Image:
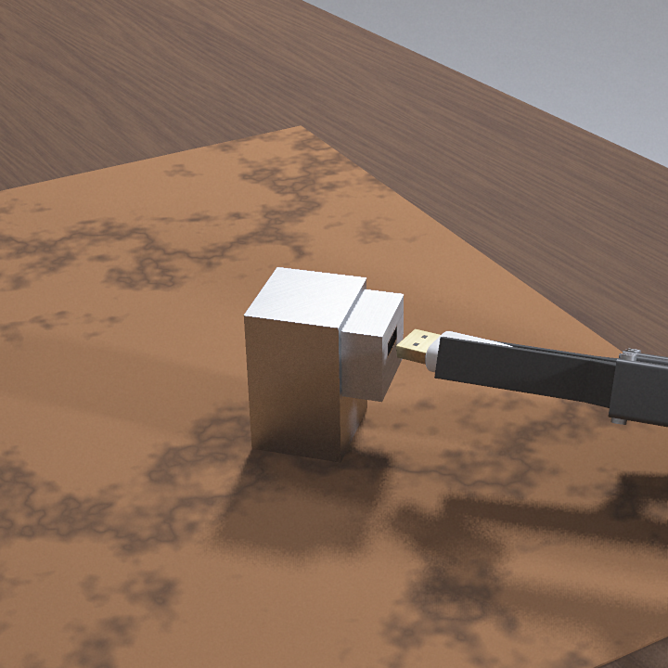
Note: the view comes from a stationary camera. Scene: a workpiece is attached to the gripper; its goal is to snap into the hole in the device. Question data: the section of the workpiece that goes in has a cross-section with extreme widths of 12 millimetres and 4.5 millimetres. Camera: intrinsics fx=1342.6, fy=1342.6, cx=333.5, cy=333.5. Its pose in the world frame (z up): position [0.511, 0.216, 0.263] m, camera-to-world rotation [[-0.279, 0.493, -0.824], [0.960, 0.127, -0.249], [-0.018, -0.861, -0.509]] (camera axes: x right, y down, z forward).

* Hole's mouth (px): (392, 341)
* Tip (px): (405, 343)
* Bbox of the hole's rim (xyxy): [387, 325, 396, 357]
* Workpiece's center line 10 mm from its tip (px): (432, 349)
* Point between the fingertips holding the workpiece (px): (445, 355)
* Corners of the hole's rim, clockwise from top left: (396, 325), (396, 338), (387, 357), (387, 344)
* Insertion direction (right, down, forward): [-0.96, -0.13, 0.25]
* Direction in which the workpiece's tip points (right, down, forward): [-0.82, -0.20, 0.54]
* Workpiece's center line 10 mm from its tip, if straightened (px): (436, 347)
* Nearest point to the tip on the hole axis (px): (405, 342)
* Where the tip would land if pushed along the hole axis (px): (392, 341)

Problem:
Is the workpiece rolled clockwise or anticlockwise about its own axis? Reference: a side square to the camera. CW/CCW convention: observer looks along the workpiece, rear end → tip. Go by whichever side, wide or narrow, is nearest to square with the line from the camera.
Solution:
Anticlockwise

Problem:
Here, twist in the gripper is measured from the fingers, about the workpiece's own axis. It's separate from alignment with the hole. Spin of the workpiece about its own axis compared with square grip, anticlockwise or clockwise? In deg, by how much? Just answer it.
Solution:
31.3 deg anticlockwise

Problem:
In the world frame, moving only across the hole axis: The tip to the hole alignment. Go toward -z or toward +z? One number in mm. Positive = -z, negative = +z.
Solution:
-0.1

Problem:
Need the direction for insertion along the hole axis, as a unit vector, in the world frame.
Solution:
[0.00, -1.00, 0.00]

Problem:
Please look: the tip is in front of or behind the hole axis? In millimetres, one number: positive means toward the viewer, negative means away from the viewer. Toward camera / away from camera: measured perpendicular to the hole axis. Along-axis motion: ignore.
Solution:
-0.2

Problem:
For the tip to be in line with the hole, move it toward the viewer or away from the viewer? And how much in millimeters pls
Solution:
0.2 mm toward

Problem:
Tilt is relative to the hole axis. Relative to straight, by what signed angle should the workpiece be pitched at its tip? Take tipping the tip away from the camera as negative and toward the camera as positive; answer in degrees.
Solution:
+18.2°

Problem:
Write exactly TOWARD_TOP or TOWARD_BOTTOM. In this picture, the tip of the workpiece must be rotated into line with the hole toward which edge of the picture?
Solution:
TOWARD_BOTTOM

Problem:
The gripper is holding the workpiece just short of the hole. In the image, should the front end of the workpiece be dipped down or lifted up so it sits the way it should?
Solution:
down

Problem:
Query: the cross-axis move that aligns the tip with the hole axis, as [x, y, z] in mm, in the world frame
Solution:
[0.1, 0.0, 0.1]

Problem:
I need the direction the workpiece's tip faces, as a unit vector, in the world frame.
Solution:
[-0.31, -0.95, -0.09]
